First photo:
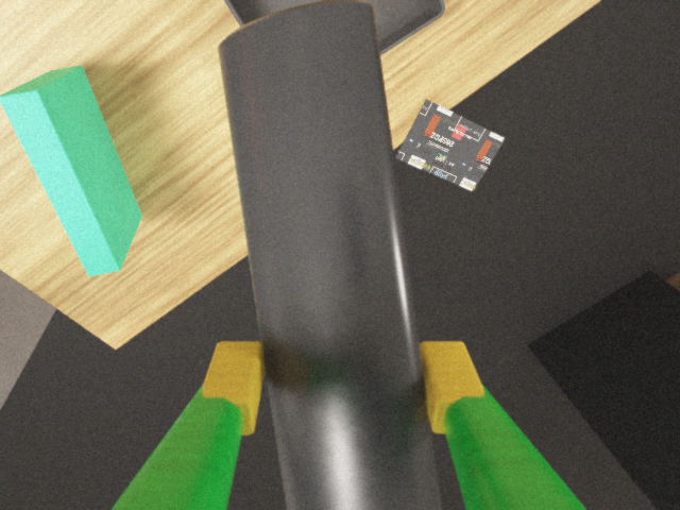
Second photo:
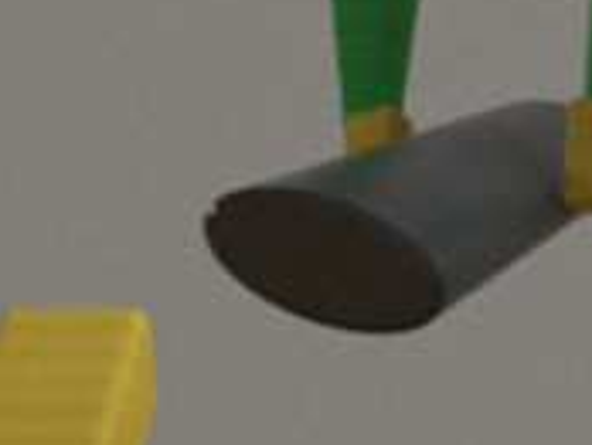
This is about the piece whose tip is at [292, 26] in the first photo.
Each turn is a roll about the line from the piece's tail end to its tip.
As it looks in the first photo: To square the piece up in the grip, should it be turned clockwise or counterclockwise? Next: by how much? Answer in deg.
Clockwise, 20°

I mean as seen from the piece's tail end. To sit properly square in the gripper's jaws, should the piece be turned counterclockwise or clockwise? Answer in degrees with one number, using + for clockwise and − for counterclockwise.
20

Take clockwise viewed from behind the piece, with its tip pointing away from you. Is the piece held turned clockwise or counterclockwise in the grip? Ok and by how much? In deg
Counterclockwise, 20°

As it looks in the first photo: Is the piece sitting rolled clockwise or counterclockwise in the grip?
Counterclockwise

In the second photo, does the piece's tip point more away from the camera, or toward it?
Toward
